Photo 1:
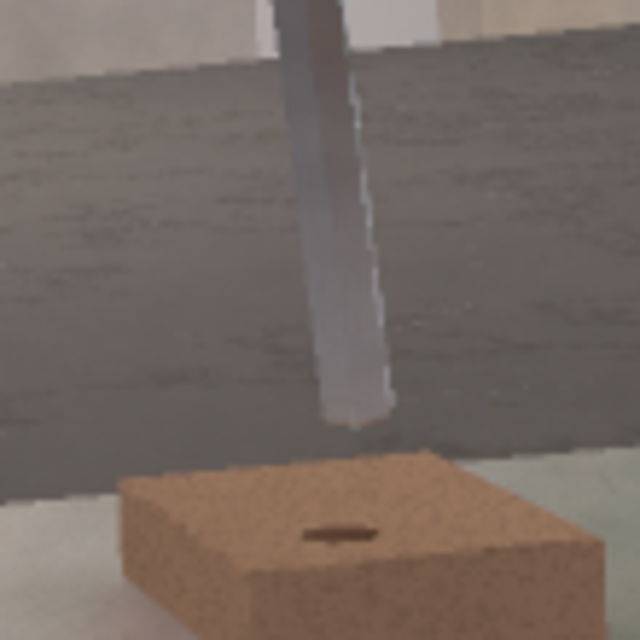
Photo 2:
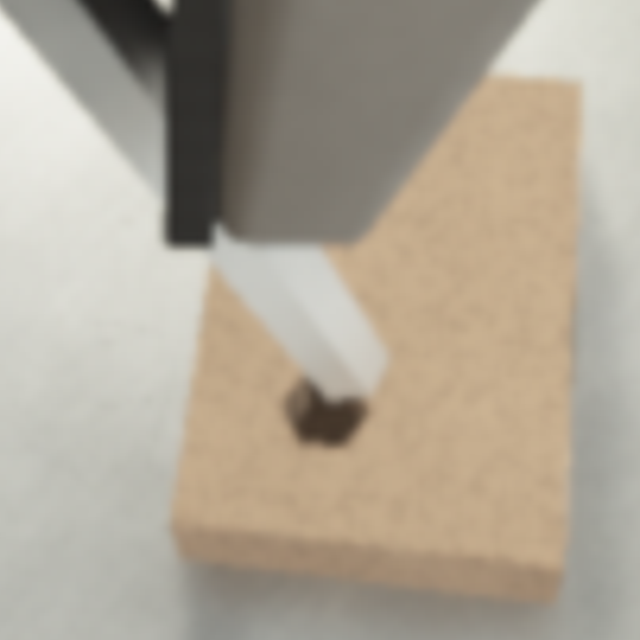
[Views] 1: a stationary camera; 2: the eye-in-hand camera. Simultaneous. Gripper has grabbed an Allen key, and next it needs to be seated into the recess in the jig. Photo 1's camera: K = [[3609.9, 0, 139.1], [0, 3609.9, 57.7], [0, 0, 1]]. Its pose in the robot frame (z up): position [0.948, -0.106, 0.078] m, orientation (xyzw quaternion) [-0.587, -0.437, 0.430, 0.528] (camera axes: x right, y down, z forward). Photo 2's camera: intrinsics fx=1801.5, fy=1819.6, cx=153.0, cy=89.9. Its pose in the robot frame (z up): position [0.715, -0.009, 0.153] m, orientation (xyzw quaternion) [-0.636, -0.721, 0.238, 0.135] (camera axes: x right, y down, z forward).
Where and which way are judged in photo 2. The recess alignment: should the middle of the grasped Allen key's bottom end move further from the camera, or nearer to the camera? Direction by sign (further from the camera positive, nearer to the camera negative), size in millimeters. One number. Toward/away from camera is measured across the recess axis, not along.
0.3
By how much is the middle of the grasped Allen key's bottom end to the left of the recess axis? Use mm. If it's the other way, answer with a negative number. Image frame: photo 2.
-2.0
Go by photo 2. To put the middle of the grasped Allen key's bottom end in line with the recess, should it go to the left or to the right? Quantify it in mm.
2.0 mm left
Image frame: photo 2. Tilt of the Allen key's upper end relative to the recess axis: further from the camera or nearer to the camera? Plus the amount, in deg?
9 degrees nearer
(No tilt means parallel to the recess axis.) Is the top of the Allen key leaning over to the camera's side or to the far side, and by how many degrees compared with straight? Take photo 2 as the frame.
To the camera's side, 9 degrees.
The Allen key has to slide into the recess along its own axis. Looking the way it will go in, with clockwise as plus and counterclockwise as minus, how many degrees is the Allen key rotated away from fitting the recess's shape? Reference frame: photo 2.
-8°
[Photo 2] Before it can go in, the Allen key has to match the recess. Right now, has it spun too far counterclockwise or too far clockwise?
counterclockwise
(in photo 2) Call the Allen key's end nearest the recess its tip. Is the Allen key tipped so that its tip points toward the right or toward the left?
Its tip points toward the right.
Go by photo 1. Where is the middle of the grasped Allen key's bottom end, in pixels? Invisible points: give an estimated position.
[358, 413]
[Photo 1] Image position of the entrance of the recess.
[340, 534]
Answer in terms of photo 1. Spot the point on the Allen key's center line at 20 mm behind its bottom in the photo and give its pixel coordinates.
[331, 188]
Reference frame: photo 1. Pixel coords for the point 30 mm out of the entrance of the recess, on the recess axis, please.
[326, 178]
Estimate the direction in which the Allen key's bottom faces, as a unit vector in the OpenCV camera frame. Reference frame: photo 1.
[0.13, 0.95, 0.28]
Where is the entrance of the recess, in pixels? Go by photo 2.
[325, 408]
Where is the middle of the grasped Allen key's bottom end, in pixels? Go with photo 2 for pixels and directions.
[348, 361]
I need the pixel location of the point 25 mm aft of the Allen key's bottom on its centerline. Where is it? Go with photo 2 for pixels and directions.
[281, 270]
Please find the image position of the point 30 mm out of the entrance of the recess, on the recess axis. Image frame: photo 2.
[312, 240]
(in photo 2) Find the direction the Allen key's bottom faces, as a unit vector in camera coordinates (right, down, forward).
[0.27, 0.36, 0.89]
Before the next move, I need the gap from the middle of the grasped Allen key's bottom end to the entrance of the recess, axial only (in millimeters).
10.0
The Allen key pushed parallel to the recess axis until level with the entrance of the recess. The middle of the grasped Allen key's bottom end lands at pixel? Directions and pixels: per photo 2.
[350, 411]
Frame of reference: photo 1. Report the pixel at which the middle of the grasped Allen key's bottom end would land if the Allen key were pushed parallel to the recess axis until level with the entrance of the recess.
[363, 532]
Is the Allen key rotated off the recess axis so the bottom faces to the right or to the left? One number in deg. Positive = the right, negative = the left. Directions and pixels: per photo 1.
4
